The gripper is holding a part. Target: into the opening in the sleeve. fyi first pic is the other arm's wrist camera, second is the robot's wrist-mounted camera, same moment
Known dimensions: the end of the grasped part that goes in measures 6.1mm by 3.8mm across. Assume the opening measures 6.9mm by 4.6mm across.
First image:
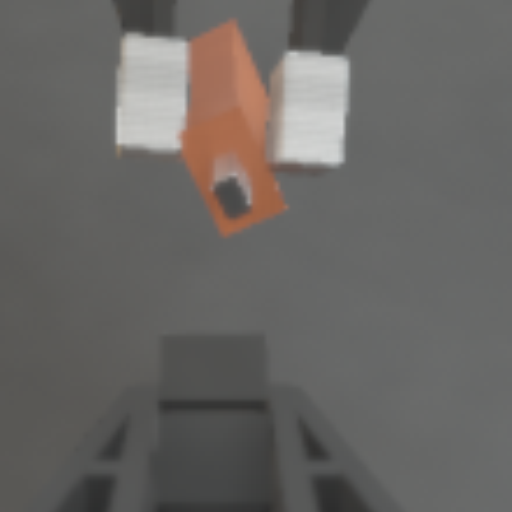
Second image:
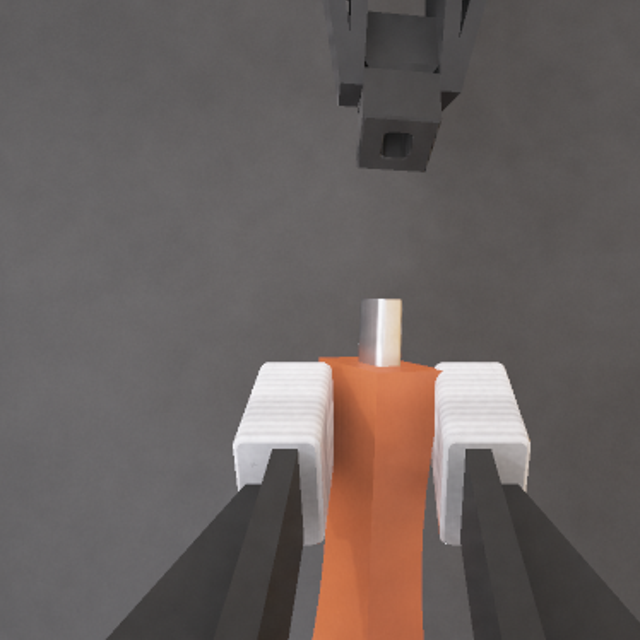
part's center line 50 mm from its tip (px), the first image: (227, 83)
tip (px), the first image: (232, 198)
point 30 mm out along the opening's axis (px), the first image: (213, 192)
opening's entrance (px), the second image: (396, 146)
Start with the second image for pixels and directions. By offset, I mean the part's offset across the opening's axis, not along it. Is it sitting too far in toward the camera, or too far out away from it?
Too far in toward the camera
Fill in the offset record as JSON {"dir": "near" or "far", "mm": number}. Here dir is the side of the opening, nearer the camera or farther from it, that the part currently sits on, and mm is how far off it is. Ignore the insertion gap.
{"dir": "near", "mm": 2.0}
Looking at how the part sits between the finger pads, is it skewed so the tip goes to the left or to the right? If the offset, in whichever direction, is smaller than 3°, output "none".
none
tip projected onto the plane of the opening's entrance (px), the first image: (234, 359)
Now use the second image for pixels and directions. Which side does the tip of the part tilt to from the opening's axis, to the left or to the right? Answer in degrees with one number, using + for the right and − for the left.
2
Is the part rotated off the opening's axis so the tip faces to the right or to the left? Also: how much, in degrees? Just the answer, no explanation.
right, 2°
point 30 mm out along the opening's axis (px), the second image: (398, 325)
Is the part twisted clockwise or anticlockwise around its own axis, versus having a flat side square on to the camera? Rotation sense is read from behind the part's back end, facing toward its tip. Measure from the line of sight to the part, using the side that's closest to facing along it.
clockwise
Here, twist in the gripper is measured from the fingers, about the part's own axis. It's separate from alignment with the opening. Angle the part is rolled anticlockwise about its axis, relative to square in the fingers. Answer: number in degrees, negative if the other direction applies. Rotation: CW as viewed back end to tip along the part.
-31
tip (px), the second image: (381, 299)
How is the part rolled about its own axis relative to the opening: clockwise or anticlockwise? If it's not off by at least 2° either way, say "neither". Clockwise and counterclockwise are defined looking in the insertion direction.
clockwise
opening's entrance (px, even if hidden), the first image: (213, 368)
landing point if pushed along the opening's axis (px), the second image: (382, 139)
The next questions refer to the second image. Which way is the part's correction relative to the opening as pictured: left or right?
Right
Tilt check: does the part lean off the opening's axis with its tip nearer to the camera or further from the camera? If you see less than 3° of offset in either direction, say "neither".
nearer
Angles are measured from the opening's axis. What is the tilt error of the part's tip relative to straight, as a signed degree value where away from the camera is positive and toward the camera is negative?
-21°
